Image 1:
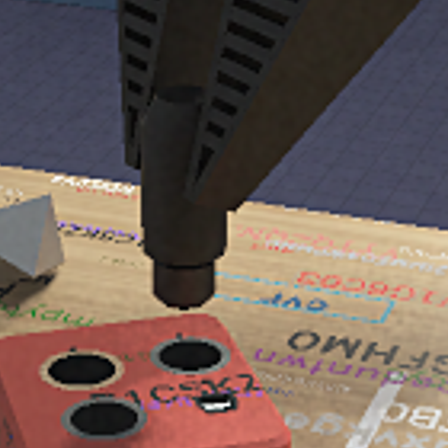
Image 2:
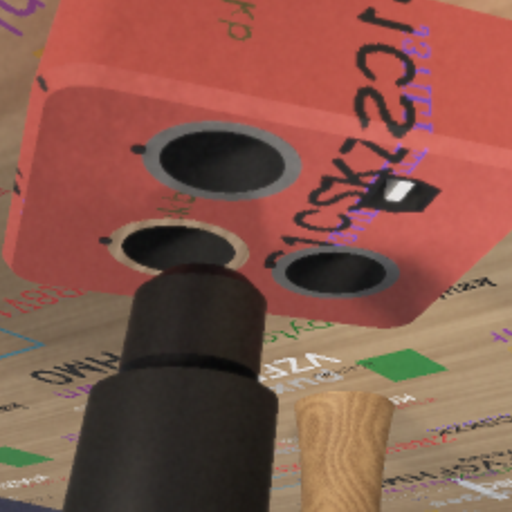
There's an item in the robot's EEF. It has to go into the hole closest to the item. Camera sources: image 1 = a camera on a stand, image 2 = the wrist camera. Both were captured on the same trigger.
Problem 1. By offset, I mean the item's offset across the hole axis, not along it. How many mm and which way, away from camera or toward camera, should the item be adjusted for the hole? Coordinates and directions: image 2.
1.7 mm toward the camera.
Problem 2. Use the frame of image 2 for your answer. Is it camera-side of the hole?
No.
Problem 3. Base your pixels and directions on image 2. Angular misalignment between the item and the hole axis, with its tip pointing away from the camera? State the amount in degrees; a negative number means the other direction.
+1
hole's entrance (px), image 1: x=190, y=355
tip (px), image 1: x=183, y=300
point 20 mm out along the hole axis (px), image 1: x=189, y=284
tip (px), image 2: x=204, y=283
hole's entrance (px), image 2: x=222, y=163
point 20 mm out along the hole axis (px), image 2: x=201, y=309
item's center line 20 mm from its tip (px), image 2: x=176, y=457
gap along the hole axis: 16.0 mm
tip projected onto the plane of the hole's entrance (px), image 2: x=221, y=169
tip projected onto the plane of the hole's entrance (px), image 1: x=184, y=356
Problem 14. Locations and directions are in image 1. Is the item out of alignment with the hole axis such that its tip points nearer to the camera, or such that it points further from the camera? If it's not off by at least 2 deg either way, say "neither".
neither
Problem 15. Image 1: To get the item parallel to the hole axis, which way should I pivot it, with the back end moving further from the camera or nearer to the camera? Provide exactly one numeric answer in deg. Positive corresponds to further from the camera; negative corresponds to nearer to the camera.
-1
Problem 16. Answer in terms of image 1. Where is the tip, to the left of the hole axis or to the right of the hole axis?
left
